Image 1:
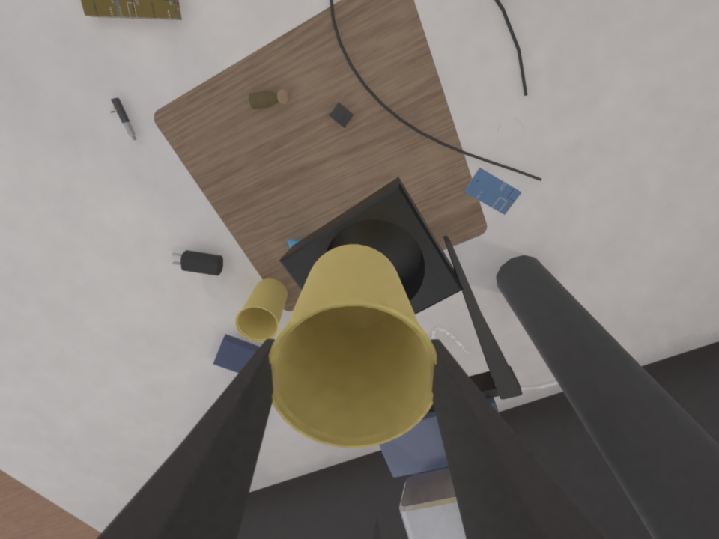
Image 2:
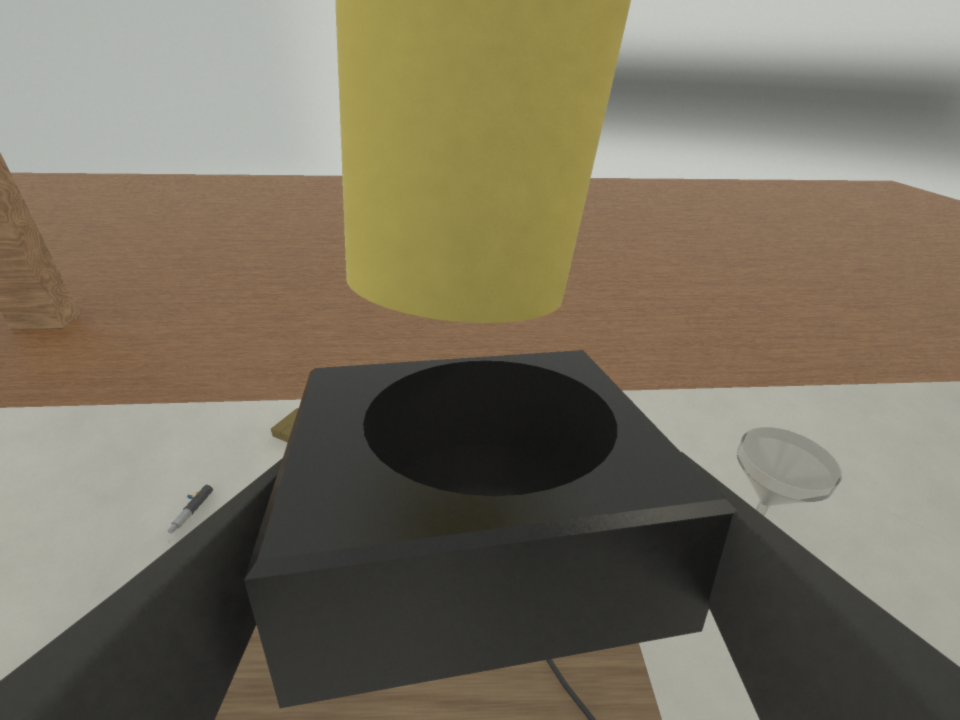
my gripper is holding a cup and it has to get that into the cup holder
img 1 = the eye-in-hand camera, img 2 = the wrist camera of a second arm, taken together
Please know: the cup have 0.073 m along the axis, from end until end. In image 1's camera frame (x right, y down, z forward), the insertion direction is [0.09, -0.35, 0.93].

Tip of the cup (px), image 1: [353, 288]
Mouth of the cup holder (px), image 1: [373, 269]
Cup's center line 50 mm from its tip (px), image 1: [353, 341]
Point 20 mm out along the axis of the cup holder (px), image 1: [371, 282]
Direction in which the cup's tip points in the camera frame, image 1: [-0.01, -0.33, 0.94]
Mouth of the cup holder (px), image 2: [489, 412]
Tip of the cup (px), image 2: [456, 282]
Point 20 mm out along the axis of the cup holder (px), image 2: [491, 333]
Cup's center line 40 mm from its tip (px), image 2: [476, 68]
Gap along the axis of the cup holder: 30.3 mm
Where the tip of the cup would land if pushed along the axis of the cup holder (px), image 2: [458, 404]
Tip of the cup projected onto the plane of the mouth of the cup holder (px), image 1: [358, 268]

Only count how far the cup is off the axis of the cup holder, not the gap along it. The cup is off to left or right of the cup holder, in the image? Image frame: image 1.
Left

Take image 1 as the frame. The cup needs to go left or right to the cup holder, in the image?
Right

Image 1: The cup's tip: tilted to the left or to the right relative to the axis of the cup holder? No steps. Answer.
Left

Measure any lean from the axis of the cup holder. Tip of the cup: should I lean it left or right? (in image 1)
Right.

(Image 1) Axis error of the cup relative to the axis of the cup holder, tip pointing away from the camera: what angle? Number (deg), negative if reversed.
2

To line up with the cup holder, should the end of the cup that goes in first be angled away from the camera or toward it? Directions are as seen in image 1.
toward
